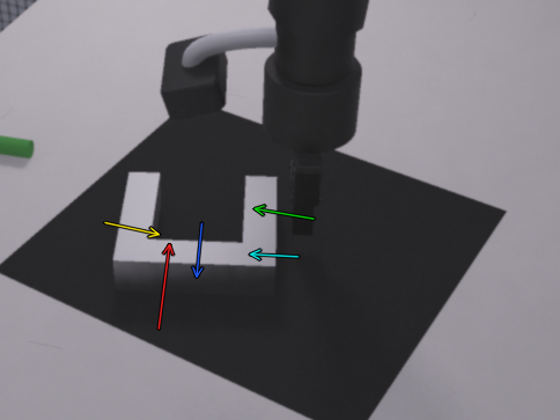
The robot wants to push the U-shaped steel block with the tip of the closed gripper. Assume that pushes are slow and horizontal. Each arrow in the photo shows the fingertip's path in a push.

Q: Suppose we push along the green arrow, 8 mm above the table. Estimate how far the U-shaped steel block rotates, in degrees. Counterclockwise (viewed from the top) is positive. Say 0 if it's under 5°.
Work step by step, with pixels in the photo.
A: The push goes from (314, 218) to (254, 208).
In the photo, it goes mostly left.
The center of mass is at (198, 240). Projected to the push's height, it's at (198, 247).
The push's line passes above the center of mass.
Pushing left, above the center of mass, turns it counterclockwise.
Answer: 12
